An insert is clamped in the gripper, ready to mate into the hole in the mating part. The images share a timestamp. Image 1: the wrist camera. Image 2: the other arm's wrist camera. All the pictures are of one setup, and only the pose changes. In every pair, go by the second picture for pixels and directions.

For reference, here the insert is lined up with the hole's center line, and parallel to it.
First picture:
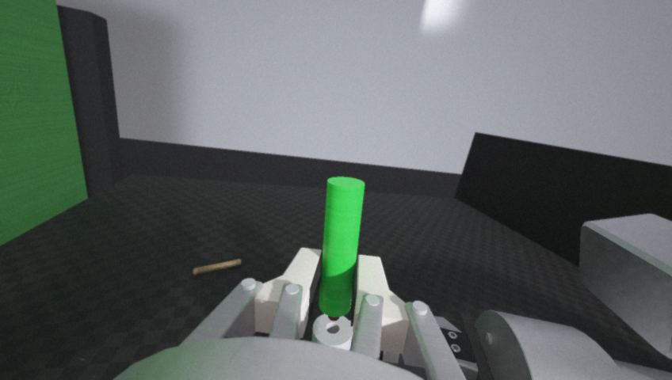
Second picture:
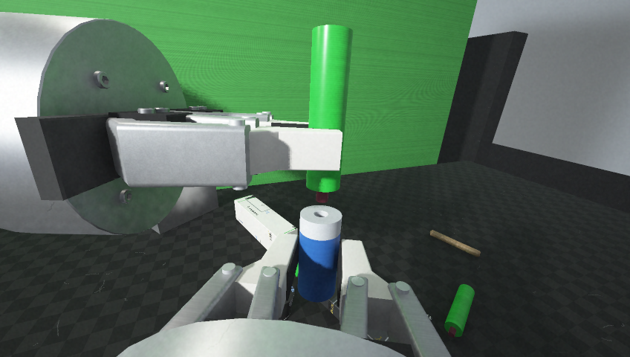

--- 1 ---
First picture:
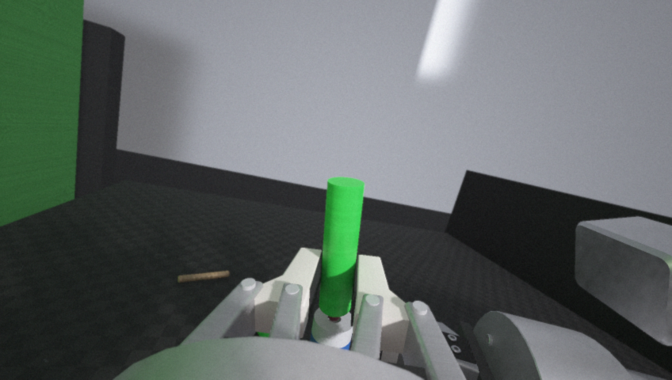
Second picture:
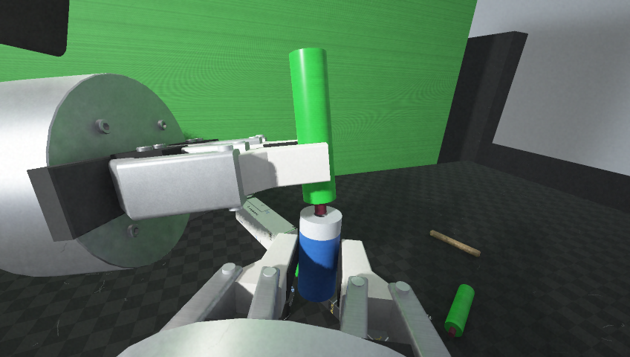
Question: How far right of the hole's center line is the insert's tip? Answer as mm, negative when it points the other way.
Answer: 0

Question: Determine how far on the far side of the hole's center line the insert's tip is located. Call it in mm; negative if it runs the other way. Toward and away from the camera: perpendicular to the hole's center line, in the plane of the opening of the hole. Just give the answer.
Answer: 0

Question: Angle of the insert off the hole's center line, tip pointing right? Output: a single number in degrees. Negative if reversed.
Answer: 8

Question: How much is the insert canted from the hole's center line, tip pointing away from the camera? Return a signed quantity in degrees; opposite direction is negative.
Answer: -4
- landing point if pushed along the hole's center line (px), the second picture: (320, 213)

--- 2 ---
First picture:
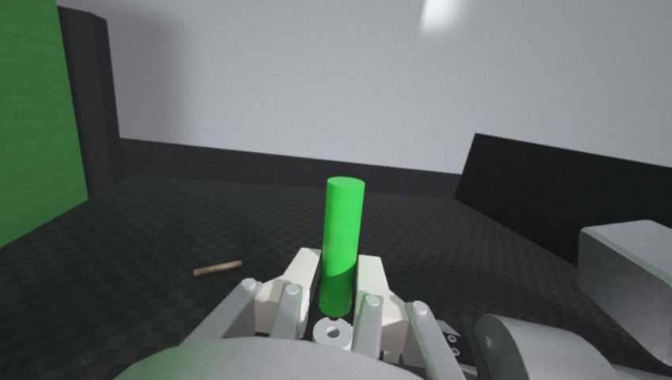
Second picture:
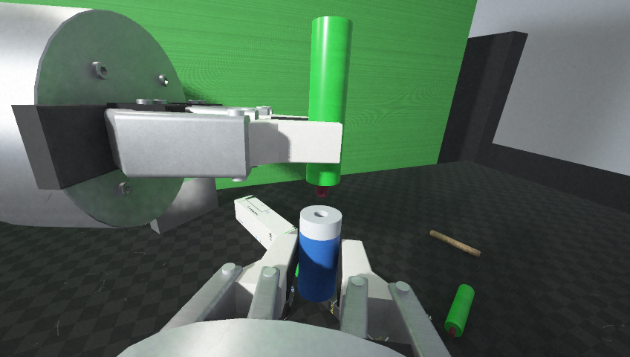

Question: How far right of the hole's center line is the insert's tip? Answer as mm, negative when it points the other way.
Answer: 0

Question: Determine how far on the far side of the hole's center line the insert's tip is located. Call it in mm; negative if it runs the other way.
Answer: 0

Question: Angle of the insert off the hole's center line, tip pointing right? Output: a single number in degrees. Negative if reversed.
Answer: 0

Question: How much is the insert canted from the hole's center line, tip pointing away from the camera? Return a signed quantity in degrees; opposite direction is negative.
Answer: 0
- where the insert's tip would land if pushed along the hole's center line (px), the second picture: (320, 213)
